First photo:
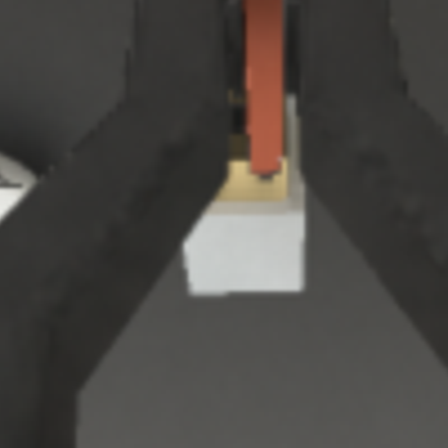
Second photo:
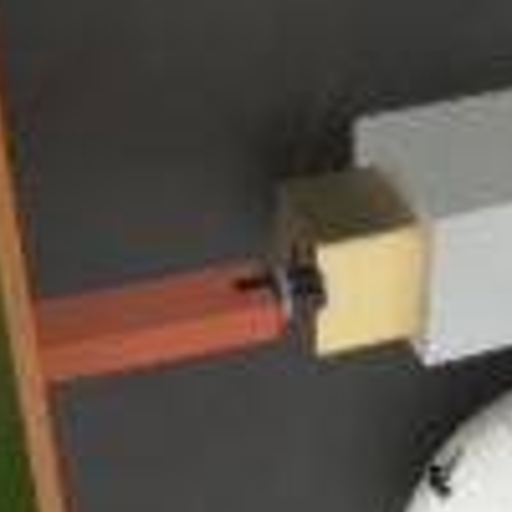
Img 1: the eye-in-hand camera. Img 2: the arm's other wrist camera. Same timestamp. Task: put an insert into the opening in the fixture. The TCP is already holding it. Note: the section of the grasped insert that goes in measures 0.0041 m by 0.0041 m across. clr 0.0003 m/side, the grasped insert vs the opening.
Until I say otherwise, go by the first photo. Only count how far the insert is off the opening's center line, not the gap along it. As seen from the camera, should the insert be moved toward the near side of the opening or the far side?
far
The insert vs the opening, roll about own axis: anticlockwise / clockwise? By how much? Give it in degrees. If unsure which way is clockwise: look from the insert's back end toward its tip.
Hard to tell from this view: somewhere between 25 degrees clockwise and 17 degrees anticlockwise. I'd look again from closer, or from another side.
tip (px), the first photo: [265, 168]
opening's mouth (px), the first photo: [239, 119]
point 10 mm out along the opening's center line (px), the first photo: [236, 74]
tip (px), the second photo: [321, 286]
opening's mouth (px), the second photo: [296, 269]
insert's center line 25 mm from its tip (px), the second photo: [52, 340]
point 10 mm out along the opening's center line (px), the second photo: [198, 288]
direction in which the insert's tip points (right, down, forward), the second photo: [0.98, -0.18, 0.01]
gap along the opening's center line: 0.2 mm
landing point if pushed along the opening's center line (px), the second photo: [322, 286]
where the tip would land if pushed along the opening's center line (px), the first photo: [265, 169]
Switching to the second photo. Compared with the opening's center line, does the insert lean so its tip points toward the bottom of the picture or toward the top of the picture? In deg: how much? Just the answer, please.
0 degrees
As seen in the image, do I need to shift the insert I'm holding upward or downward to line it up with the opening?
upward
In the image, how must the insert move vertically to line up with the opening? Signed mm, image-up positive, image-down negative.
+2.2 mm
